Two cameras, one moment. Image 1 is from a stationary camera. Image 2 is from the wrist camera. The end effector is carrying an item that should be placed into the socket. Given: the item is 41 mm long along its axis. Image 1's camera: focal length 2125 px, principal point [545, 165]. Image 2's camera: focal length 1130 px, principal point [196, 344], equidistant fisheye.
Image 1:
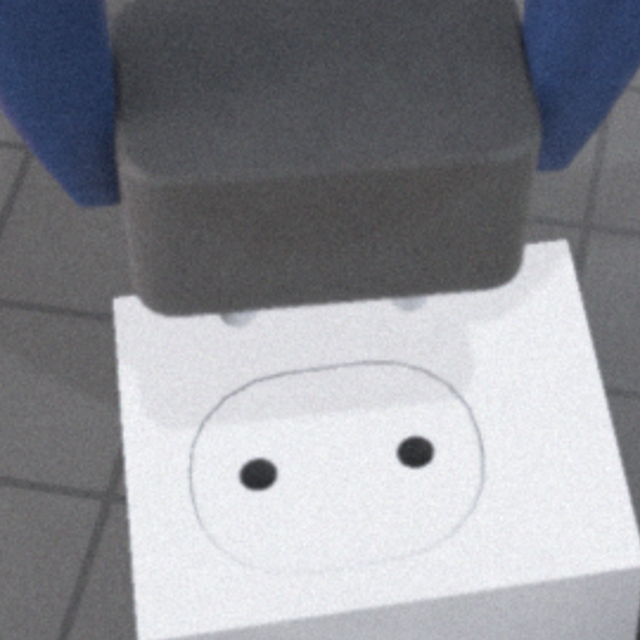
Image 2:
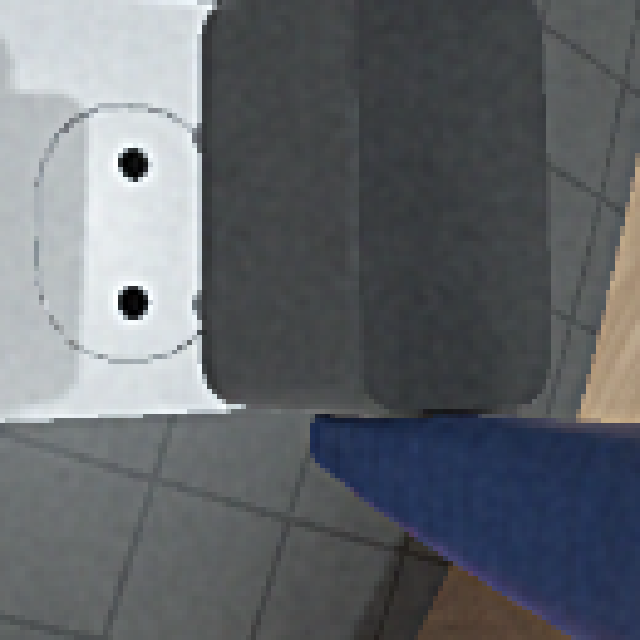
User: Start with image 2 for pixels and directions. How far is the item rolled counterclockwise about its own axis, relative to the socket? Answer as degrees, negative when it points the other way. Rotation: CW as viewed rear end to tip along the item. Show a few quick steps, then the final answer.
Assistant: Across its tip, its midline runs from [206, 121] to [206, 323]
Matched to the socket, that would run from [204, 121] to [208, 323]
So it's rolled about 1° clockwise
Final answer: -1
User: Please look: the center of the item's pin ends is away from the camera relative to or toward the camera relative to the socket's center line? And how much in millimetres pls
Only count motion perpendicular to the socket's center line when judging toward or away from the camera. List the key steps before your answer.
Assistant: Image 2: tip at [206, 221], socket at [133, 233]
Image 1: tip at [323, 305], socket at [337, 463]
Let g be the gap along the axis, d the offset away from image 2's camera, and s the offset downward in image 2
s ≈ -0.5 mm
In image 2 it looks 8.4 mm out along the axis: 0.43 g + 0.9 d = 8.4
In image 1 it looks 17.5 mm out along the axis: 0.52 g - 0.84 d - 0.15 s = 17.5
Solving: g = 27.4 mm, d = -3.8 mm
Final answer: Toward, 3.8 mm
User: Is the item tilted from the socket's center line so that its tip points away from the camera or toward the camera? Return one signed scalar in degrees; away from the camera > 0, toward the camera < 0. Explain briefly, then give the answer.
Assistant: Tip at [206, 221]
30 mm back along its center line: [377, 191]
If it were straight, that would be at [366, 205]
The difference has a component of 12.9 px away from the camera
At about 8.63 px/mm, that's 12.9 / 8.63 = 1.5 mm
Its rear end leans asin(1.5 / 30) = 3° that way, so its tip points toward the camera
Final answer: -3
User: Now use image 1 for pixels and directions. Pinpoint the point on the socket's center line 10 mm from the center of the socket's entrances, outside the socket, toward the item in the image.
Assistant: [333, 418]
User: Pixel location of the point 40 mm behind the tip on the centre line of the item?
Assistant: [324, 77]
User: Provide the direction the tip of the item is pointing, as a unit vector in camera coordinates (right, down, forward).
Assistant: [-0.08, 0.60, 0.79]
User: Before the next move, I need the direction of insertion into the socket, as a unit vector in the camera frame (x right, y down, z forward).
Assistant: [-0.03, 0.63, 0.77]
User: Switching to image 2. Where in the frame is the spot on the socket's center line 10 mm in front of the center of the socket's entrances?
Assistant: [166, 229]
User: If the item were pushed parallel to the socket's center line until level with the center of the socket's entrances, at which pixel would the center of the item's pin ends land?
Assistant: [108, 231]
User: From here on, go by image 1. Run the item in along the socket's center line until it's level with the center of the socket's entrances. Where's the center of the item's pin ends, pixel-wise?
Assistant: [334, 436]
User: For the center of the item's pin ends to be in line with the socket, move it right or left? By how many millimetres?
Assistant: Right, 0.1 mm
